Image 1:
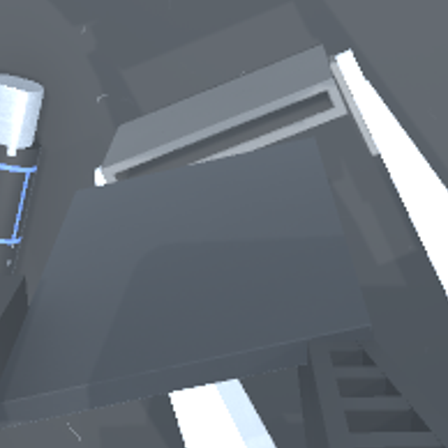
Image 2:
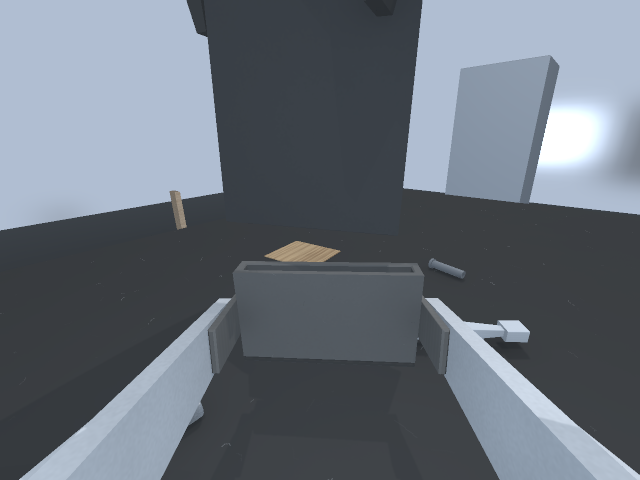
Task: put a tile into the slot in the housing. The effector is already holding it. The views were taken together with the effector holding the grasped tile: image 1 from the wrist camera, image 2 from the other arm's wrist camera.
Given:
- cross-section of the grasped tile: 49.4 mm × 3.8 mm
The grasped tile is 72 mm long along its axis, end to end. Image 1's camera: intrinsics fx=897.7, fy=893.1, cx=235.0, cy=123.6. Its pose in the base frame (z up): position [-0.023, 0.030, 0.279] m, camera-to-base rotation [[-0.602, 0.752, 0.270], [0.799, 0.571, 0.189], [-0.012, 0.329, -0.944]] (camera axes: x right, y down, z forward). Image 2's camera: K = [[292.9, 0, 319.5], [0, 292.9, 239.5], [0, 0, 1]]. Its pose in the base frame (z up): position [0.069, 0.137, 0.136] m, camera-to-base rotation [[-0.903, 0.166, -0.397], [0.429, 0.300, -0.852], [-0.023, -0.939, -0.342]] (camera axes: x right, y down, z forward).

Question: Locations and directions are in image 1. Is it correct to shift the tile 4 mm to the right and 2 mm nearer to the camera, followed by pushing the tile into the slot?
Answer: No. Roll the tile 10 degrees anticlockwise, as seen from its tail end. Then make that move, and slide it straight in.
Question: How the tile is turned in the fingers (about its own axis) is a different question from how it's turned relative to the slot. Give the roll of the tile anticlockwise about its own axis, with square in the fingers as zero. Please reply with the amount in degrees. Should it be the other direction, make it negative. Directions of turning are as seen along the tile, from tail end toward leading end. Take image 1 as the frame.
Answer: 13
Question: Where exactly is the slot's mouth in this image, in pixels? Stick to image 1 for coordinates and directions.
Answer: (222, 142)
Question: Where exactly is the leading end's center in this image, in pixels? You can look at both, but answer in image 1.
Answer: (196, 172)
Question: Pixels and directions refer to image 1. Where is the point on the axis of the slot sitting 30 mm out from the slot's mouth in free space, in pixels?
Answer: (217, 197)
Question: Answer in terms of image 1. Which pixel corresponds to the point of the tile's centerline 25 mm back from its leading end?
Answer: (192, 223)
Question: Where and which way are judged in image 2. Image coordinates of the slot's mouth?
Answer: (326, 267)
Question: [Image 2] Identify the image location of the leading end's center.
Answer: (308, 226)
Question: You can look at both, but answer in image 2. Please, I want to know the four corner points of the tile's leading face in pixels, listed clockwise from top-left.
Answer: (226, 221), (232, 218), (397, 231), (397, 236)
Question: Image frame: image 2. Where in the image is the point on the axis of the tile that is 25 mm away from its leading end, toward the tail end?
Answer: (307, 132)
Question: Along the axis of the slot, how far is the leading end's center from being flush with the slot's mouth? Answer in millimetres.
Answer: 13 mm
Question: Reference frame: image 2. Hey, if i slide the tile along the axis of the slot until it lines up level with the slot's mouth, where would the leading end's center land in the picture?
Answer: (309, 267)
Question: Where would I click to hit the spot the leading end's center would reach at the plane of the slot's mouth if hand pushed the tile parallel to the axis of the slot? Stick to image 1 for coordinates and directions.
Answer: (200, 150)
